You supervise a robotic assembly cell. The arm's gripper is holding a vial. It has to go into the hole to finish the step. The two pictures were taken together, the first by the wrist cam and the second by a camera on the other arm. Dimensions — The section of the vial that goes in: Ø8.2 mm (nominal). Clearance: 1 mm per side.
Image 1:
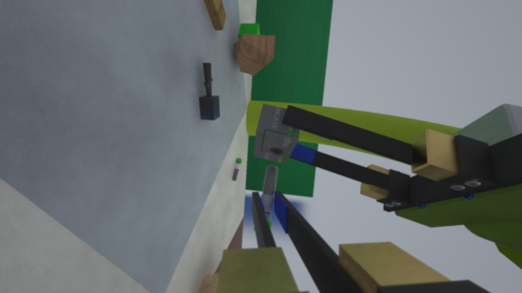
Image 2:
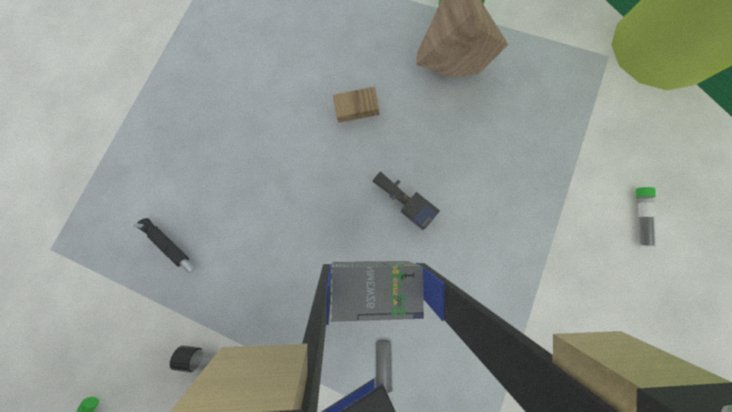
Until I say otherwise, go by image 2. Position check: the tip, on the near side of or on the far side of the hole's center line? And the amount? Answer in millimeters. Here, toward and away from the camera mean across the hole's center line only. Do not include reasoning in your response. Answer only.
0.6 mm to the far side
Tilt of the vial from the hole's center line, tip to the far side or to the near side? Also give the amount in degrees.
1° to the far side
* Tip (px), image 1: x=272, y=167
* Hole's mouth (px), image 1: x=276, y=151
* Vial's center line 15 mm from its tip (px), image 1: x=269, y=188
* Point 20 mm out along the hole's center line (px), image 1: x=271, y=178
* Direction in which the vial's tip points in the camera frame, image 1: [0.18, -0.87, 0.46]
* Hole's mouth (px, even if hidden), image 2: x=380, y=313
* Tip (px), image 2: x=383, y=339
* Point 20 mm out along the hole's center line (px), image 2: x=380, y=359
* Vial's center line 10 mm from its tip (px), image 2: x=383, y=363
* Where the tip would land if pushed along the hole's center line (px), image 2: x=383, y=313
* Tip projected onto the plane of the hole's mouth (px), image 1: x=275, y=152
